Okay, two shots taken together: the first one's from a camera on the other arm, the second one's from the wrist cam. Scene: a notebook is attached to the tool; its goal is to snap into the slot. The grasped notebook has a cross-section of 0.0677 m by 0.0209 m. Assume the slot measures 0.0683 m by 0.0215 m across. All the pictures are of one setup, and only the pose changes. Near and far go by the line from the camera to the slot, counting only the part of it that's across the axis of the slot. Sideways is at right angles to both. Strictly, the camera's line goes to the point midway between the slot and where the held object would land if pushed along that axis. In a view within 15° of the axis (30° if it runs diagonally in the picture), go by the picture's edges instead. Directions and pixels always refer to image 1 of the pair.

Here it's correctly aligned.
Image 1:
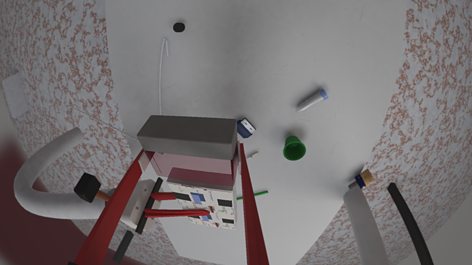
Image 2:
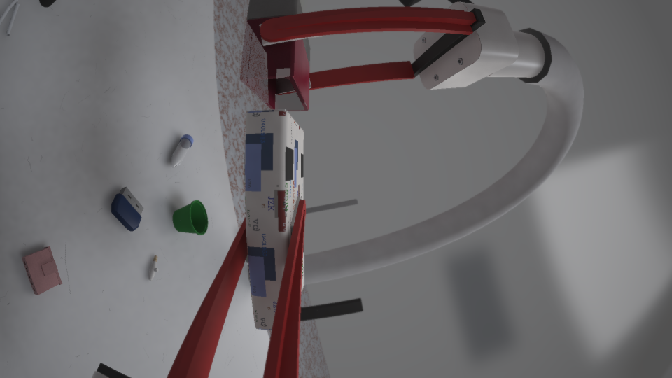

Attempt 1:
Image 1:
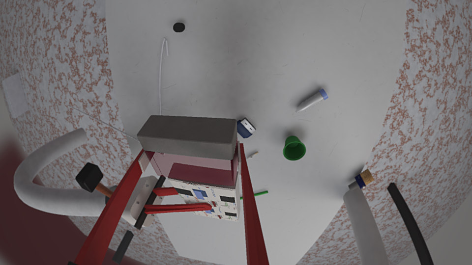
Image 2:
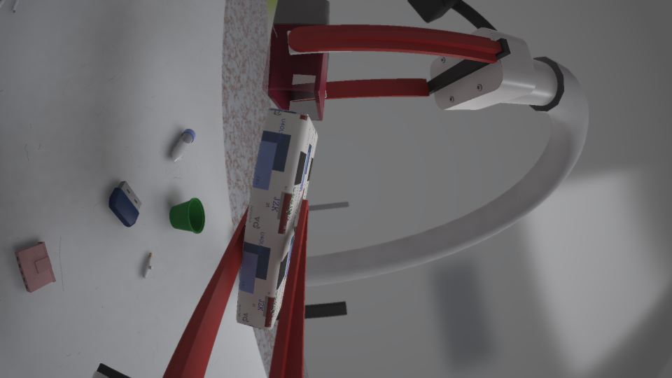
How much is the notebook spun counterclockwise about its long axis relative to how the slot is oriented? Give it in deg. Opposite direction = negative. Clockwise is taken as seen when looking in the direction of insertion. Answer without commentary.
1.5
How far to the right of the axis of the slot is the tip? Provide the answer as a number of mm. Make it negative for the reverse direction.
2.7
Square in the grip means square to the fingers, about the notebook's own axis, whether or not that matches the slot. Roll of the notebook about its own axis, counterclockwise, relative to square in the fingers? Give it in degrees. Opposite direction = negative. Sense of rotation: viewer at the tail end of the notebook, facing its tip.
-0.1
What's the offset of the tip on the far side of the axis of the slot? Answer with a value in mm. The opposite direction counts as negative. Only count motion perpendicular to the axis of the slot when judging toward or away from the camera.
-1.5

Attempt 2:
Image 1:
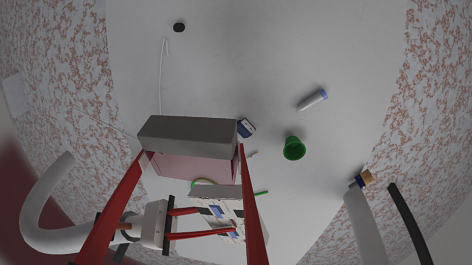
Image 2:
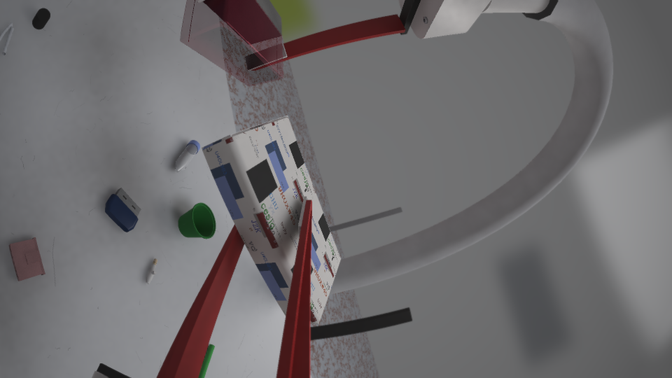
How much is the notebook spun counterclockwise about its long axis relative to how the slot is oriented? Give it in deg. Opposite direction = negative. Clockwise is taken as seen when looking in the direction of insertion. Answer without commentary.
6.9
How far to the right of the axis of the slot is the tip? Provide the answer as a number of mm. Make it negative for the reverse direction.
11.8
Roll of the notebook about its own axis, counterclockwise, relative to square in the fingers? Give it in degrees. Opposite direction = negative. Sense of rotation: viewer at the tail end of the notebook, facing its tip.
12.7
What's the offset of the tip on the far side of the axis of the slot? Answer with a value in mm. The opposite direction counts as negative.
-5.2
